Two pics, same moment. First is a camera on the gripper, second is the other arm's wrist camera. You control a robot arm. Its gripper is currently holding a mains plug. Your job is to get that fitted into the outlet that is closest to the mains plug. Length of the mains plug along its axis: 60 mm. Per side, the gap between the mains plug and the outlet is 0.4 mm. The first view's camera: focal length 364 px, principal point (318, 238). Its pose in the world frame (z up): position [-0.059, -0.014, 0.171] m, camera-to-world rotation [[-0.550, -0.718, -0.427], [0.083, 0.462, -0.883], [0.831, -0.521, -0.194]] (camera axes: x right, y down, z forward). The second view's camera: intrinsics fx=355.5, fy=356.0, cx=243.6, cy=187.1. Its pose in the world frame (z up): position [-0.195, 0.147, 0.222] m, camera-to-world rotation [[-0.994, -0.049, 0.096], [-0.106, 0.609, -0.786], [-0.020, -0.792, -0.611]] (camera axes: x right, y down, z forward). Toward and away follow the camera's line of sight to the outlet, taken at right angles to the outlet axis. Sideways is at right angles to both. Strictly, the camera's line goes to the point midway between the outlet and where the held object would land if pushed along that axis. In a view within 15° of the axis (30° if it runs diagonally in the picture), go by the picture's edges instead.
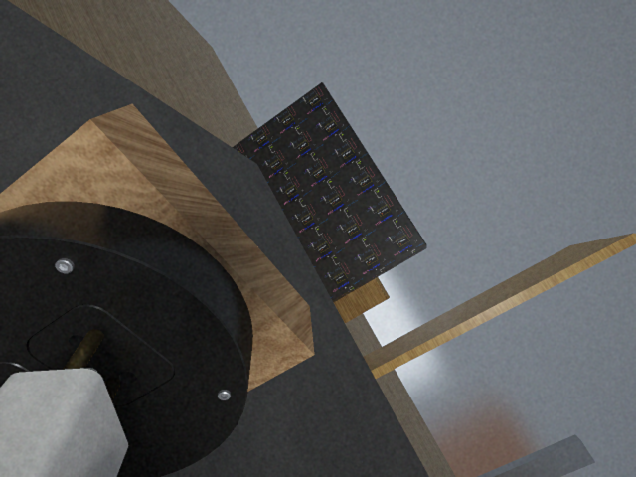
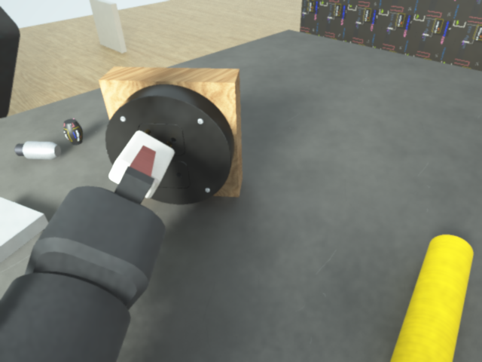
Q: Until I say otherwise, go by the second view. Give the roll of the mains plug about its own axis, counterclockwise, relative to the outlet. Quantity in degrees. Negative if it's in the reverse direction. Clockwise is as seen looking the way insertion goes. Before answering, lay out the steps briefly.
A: Across its tip, its midline runs from (146, 130) to (171, 144)
Matched to the outlet, that would run from (145, 136) to (172, 137)
So it's rolled about 33° clockwise
Answer: -33
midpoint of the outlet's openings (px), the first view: (103, 360)
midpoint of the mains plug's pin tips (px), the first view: (105, 358)
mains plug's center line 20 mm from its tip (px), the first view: (71, 419)
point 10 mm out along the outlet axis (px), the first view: (88, 387)
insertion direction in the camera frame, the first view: [-0.08, -0.46, 0.88]
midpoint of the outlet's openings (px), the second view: (162, 139)
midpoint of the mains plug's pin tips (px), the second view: (159, 137)
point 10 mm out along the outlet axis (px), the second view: (158, 146)
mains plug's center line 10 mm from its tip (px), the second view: (155, 143)
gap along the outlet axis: 2.4 mm
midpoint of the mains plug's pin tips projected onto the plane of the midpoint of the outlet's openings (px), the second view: (159, 135)
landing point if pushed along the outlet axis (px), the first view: (109, 352)
